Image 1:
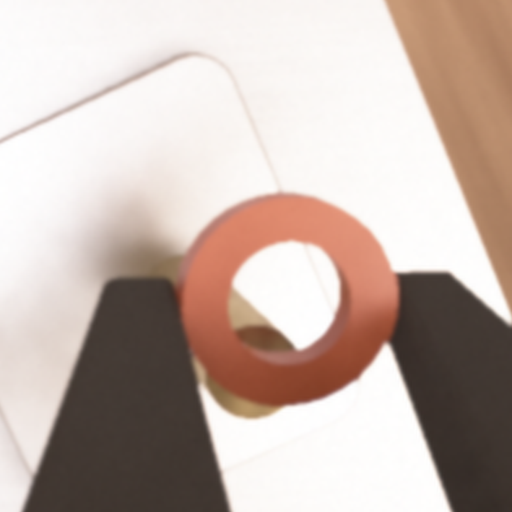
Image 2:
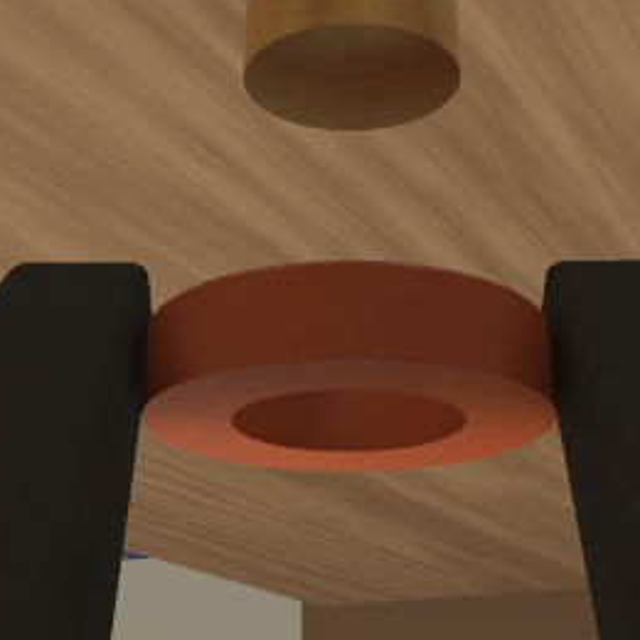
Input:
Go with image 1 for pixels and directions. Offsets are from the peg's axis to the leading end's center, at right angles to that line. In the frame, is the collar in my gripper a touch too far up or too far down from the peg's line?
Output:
up

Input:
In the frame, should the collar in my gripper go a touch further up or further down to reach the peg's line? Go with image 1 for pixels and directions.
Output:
down
